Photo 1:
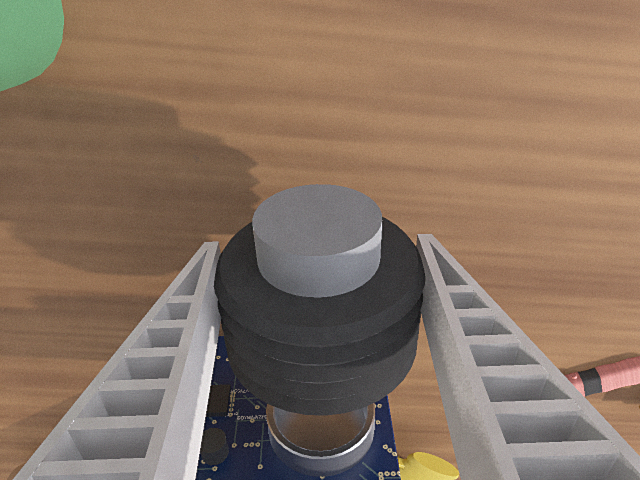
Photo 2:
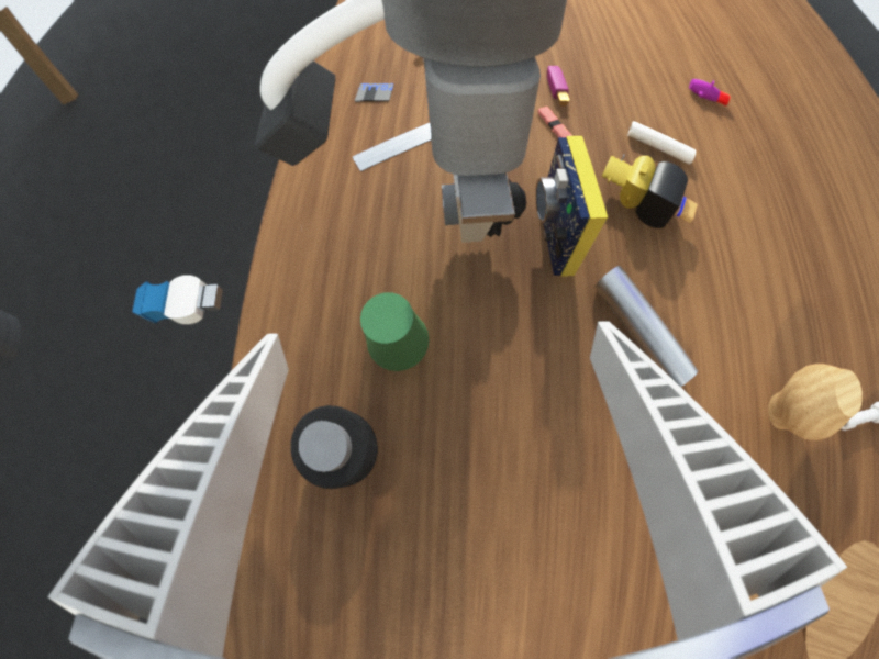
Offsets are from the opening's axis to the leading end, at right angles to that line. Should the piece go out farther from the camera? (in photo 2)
No
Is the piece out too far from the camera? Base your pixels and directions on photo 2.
Yes
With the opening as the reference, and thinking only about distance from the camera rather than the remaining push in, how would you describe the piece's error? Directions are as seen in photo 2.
Further from the camera than the target
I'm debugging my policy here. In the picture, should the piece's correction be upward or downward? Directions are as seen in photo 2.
Downward
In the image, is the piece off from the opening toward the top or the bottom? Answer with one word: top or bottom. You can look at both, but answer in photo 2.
top
